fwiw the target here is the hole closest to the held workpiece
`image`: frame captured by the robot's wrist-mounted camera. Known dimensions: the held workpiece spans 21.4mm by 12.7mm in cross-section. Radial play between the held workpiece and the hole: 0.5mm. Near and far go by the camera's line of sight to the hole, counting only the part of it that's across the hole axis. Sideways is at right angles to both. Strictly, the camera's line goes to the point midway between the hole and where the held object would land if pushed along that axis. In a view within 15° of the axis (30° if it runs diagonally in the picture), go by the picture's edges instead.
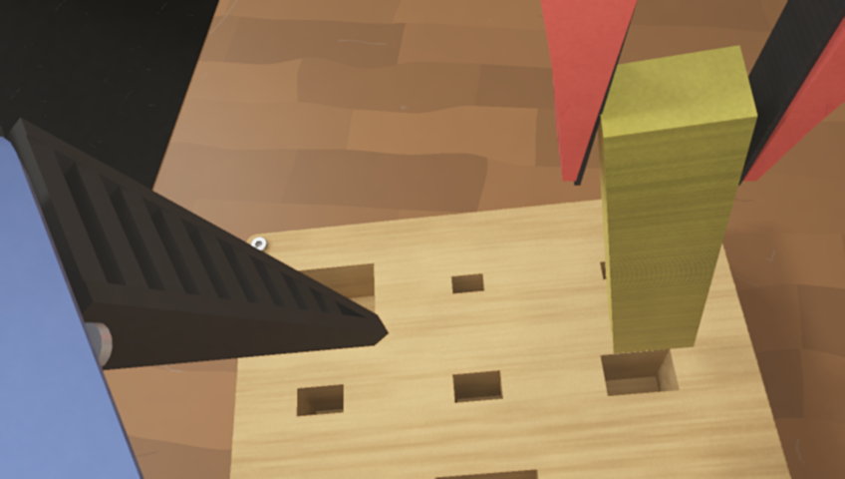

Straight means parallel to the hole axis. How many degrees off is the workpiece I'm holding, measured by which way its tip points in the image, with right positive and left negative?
5°
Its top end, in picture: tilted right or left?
left
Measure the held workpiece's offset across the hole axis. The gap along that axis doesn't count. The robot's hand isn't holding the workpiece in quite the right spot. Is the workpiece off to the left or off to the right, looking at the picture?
It's off to the left.
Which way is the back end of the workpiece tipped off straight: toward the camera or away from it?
The back end is tipped toward the camera.
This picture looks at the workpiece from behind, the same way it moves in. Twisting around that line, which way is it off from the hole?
Clockwise.
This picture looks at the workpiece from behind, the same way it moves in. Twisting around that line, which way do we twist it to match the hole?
Counterclockwise.
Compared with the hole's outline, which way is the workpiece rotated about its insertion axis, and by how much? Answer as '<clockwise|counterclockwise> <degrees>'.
clockwise 3
